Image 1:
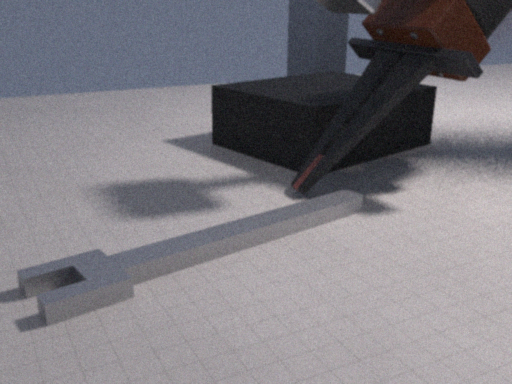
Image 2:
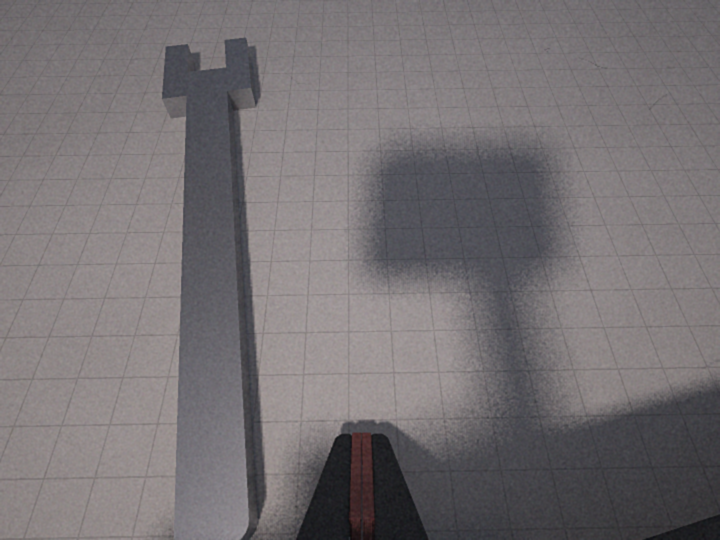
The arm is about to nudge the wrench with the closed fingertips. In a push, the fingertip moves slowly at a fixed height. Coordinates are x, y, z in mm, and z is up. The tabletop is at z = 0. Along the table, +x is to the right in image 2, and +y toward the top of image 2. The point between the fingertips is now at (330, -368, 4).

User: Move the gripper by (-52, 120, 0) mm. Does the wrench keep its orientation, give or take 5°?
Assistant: Yes.
